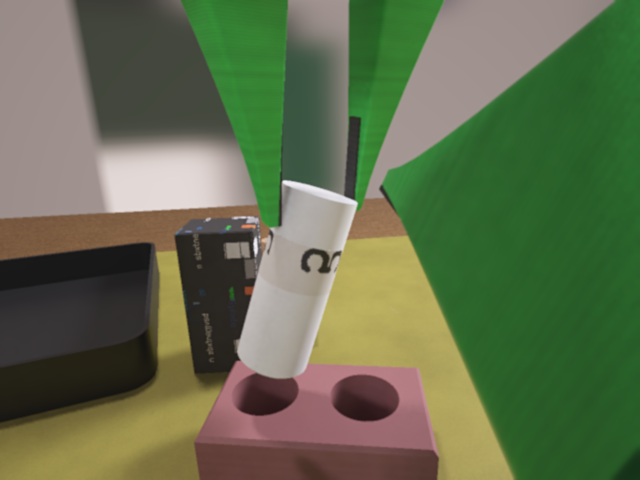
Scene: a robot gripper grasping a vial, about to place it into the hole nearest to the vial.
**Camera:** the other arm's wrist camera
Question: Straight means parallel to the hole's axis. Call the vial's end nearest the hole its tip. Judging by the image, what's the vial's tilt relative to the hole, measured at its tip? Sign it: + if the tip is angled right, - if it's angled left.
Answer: -18.4°

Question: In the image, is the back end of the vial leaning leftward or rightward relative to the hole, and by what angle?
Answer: Rightward, 18.4°

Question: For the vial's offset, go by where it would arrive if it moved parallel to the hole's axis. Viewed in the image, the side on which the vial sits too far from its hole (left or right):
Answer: Right

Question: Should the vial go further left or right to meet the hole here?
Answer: left

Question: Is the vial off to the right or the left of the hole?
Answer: It's off to the right.

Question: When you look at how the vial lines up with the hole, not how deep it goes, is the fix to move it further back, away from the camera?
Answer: Yes

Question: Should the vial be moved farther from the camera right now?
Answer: Yes

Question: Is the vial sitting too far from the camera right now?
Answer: No
